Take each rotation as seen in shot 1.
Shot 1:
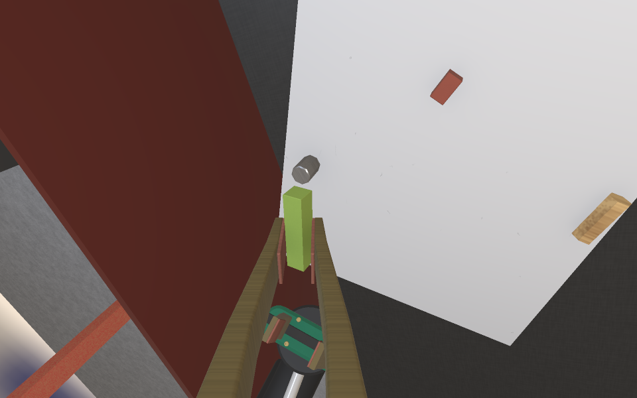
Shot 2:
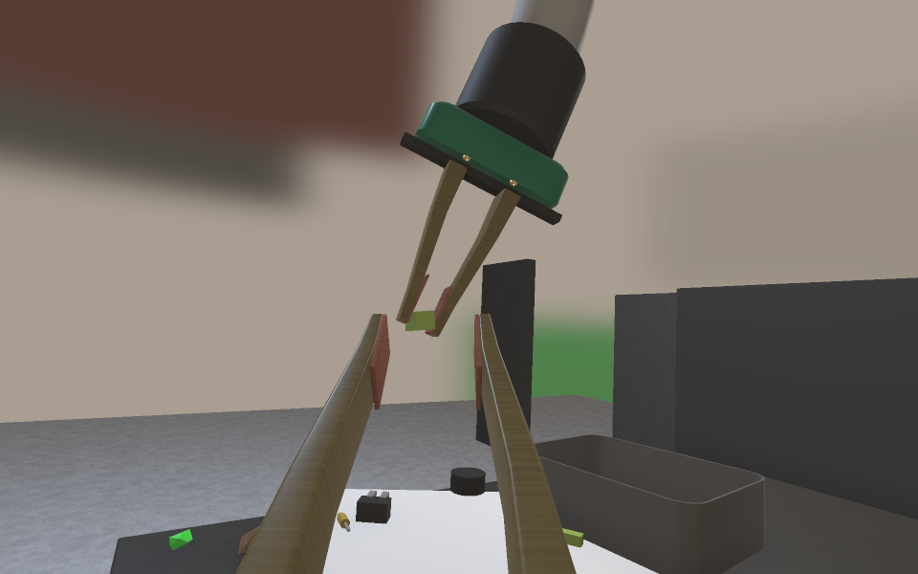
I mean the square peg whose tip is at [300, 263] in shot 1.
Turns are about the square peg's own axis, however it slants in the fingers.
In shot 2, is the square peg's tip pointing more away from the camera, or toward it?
toward
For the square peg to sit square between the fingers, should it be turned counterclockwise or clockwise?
counterclockwise
